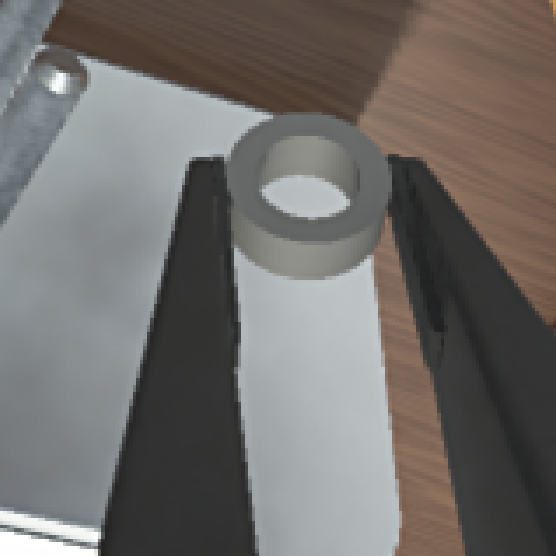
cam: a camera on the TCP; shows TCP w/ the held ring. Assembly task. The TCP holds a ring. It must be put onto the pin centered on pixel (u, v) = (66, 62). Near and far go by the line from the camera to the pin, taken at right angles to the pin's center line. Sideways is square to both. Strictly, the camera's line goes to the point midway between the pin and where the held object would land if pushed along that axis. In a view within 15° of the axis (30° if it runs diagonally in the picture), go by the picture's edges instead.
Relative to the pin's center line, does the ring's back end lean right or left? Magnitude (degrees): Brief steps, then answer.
Leading end at (302, 215)
10 mm back along its center line: (310, 160)
If it were straight, that would be at (346, 163)
The difference has a component of 31.6 px left
At about 9.17 px/mm, that's 31.6 / 9.17 = 3.4 mm
Its back end leans asin(3.4 / 10) = 20° that way, so its leading end points right
=> Left, 20°

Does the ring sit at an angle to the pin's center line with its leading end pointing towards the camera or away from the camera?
Away

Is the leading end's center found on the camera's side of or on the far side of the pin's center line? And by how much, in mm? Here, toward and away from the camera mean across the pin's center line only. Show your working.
Leading end at (302, 215), pin at (66, 62)
Gap along the axis ≈ 7.1 mm
Pushed straight on, it lands at (274, 249)
Its miss has a component of 33.3 px towards the camera
Scale that way ≈ 5.79 px/mm
Offset = 33.3 / 5.79 = 5.8 mm
=> Camera's side, 5.8 mm
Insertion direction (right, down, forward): [-0.39, 0.60, 0.71]
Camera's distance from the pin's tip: 18.8 cm
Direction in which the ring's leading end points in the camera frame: [0.02, 0.63, 0.78]
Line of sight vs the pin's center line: 47°
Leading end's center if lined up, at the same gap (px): (88, 24)
